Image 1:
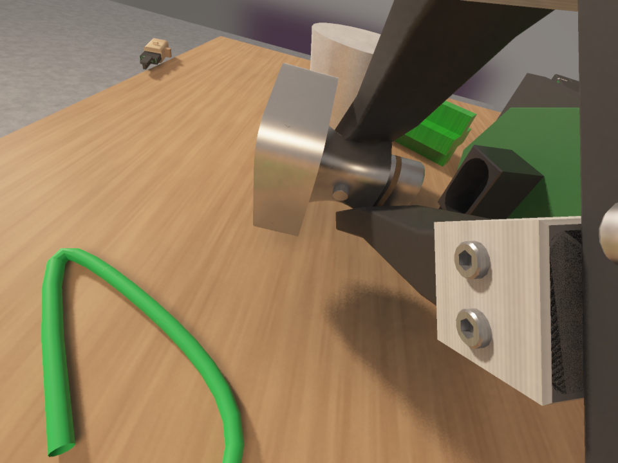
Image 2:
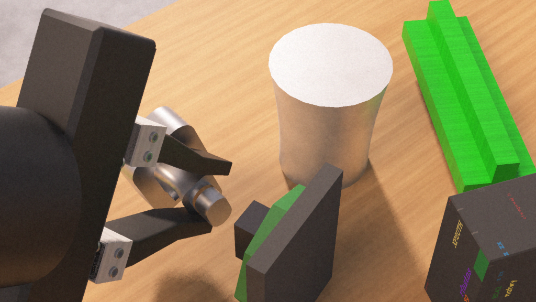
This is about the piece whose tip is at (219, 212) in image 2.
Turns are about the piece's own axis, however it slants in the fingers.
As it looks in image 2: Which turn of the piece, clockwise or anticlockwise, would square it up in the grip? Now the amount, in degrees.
anticlockwise, 31°
